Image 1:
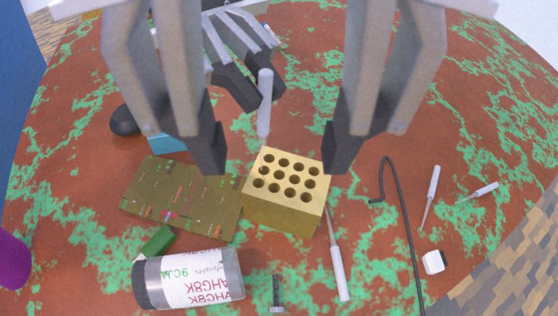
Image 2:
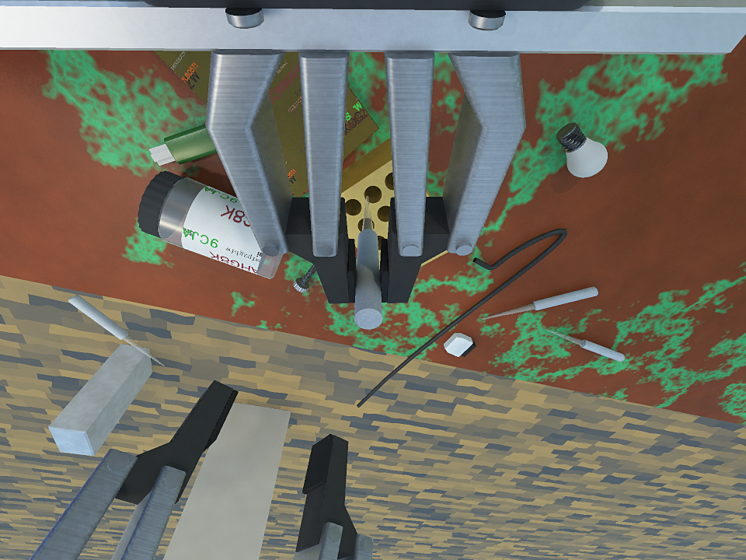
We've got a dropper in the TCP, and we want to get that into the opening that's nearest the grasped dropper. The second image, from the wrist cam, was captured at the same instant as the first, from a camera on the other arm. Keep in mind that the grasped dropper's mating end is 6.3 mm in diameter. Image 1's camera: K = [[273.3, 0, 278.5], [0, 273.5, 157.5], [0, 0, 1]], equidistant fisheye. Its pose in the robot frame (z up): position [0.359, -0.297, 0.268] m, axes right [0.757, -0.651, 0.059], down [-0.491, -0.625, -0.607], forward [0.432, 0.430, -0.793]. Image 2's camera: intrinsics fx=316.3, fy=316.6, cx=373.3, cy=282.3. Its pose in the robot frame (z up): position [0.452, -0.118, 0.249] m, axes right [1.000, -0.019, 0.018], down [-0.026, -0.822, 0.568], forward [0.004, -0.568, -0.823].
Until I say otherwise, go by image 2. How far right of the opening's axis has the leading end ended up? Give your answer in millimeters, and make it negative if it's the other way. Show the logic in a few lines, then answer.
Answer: Leading end at [367, 196], opening at [373, 194]
Gap along the axis ≈ 3.3 mm
Pushed straight in, it lands at [367, 194]
Its miss has a component of 5.5 px left
Scale that way ≈ 1.63 px/mm
Offset = 5.5 / 1.63 = 3.4 mm
Answer: -3.4

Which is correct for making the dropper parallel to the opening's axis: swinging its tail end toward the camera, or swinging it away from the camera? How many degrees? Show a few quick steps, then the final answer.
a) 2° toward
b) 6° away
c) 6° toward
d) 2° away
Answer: If it were straight, the dropper would be seen about 19° from end-on
It's seen about 21° from end-on
Its tail end leans 21 - 19 = 2° away from the camera, so its leading end points toward the camera
Answer: a

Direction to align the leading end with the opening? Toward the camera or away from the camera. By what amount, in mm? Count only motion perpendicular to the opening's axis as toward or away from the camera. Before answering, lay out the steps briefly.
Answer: Image 2: leading end at [367, 196], opening at [373, 194]
Image 1: leading end at [261, 170], opening at [264, 170]
Let g be the gap along the axis, d the offset away from image 2's camera, and s the offset to the right in image 2
s ≈ -3.4 mm
In image 2 it looks 1.1 mm out along the axis: 0.33 g + 0.94 d + 0.02 s = 1.1
In image 1 it looks 0.0 mm out along the axis: 0.57 g - 0.63 d + 0.53 s = 0.0
Solving: g = 3.3 mm, d = 0.1 mm
Answer: toward, 0.1 mm
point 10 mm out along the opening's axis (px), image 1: [264, 163]
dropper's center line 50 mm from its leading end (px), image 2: [367, 235]
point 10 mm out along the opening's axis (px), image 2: [373, 200]
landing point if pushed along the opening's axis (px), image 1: [261, 172]
